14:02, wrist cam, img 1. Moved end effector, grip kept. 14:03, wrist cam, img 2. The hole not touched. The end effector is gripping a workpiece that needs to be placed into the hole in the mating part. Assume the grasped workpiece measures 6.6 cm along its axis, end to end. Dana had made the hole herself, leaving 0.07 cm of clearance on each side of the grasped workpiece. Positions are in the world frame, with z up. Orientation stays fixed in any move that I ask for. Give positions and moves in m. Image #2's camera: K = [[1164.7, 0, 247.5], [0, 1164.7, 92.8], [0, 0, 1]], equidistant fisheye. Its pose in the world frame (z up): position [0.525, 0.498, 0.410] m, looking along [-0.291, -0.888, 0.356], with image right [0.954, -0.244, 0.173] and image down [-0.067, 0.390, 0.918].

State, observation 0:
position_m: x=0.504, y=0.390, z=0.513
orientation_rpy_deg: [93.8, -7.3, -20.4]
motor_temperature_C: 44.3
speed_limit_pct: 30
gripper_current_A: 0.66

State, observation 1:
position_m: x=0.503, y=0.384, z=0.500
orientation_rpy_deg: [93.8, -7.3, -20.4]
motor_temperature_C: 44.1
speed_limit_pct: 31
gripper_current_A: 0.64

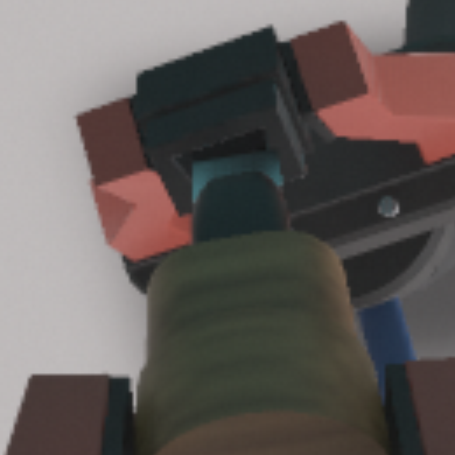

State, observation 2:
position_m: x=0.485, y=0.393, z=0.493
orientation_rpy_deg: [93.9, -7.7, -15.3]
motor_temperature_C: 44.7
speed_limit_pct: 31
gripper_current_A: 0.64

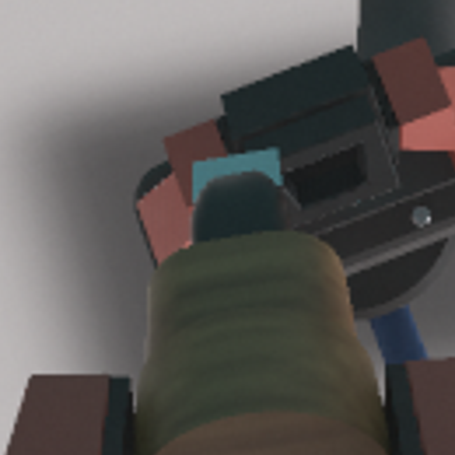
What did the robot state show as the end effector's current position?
x=0.485, y=0.393, z=0.493
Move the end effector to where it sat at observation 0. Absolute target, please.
x=0.504, y=0.390, z=0.513
